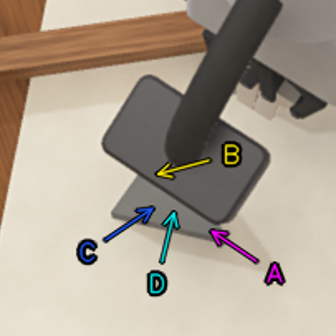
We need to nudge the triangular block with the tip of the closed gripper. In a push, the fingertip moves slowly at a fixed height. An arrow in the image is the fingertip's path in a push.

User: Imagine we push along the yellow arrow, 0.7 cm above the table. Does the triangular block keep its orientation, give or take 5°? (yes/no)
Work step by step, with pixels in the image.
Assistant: The push goes from [209, 160] to [158, 174].
In the image, it goes mostly left.
The center of mass is at [166, 201].
The push's line passes above the center of mass.
Pushing left, above the center of mass, turns it counterclockwise.
Answer: no
